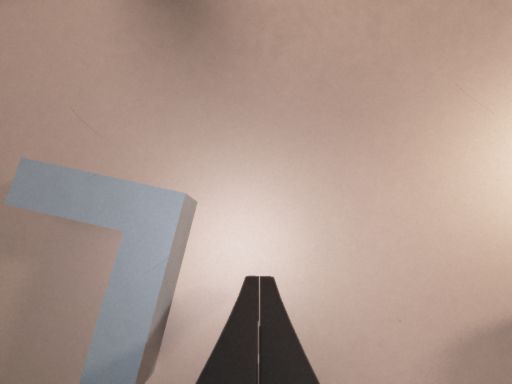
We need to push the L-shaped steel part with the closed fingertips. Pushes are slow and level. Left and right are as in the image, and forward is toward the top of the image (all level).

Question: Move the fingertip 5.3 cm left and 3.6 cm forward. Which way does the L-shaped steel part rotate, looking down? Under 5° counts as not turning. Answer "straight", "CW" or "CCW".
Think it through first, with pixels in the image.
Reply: The push goes from (259, 280) to (135, 193).
In the image, it goes mostly left.
The center of mass is at (122, 247).
The push's line passes above the center of mass.
Pushing left, above the center of mass, turns it counterclockwise.
Answer: CCW

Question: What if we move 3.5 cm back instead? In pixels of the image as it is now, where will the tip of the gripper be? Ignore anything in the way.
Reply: (259, 373)
